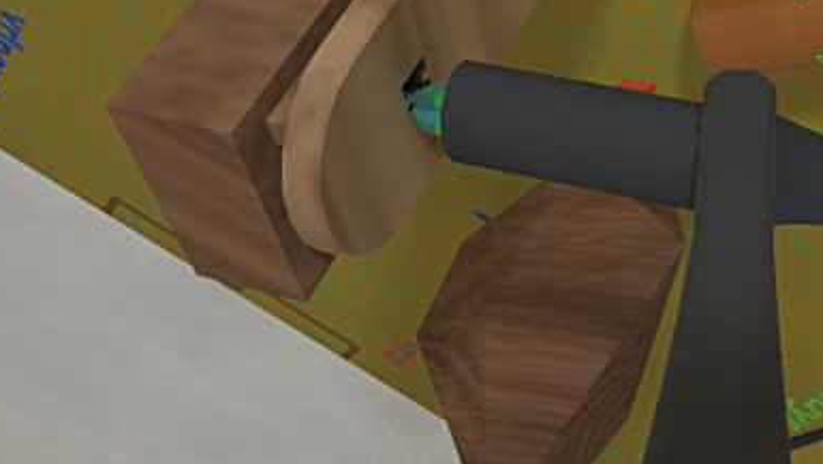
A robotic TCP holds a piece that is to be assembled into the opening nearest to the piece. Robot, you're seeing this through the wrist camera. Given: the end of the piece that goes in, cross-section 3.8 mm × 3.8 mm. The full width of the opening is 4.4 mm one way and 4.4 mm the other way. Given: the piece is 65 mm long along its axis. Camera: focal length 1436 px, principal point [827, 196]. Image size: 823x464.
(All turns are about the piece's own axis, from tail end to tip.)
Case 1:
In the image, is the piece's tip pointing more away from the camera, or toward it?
away
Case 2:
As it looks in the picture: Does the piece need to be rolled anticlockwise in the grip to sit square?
yes
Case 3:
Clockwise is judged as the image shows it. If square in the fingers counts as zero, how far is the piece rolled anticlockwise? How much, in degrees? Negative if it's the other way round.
-24
